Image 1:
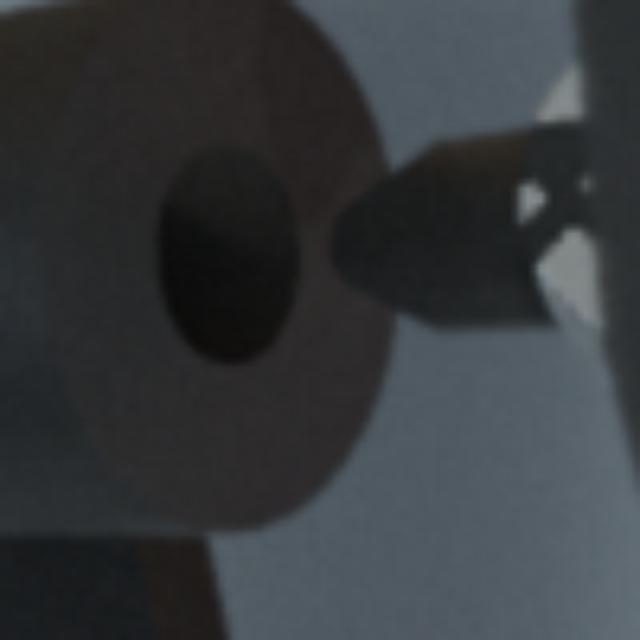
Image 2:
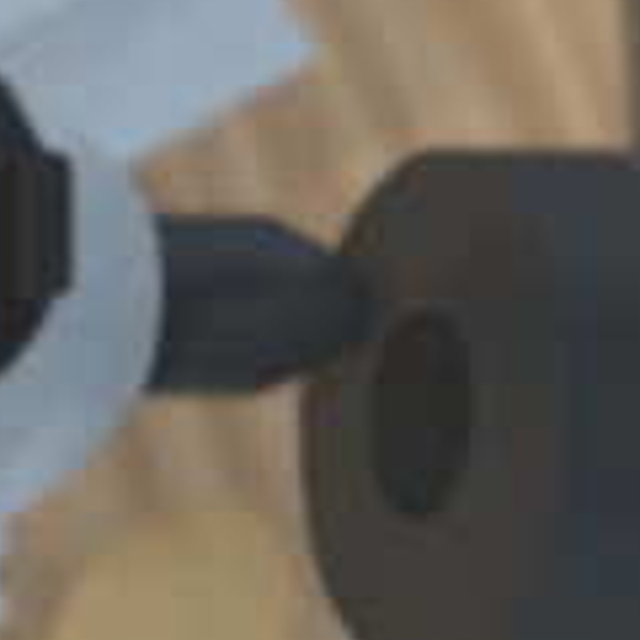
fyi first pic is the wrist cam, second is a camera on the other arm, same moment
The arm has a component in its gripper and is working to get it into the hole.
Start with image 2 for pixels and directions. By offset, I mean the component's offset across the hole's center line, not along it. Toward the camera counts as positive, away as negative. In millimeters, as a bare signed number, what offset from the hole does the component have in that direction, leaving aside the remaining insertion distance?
-0.7
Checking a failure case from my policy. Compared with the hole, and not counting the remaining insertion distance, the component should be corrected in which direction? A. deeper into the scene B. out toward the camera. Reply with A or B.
B
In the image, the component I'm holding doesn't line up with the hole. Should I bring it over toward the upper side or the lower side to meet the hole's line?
lower
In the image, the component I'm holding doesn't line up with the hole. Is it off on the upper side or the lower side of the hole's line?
upper
